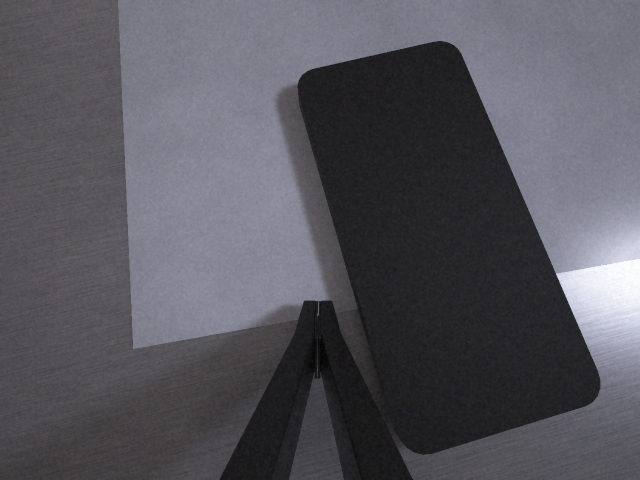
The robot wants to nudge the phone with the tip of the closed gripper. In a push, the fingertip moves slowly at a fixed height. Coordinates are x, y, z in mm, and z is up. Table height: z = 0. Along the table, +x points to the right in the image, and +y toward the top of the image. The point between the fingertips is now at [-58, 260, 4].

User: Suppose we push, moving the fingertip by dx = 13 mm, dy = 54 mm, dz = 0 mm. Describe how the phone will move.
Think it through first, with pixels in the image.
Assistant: The push goes from [317, 318] to [348, 186].
In the image, it goes mostly up.
The center of mass is at [429, 221].
The push's line passes left of the center of mass.
Pushing up, left of the center of mass, turns it clockwise.
Answer: It slides, and turns clockwise by about 10° (seen from above).
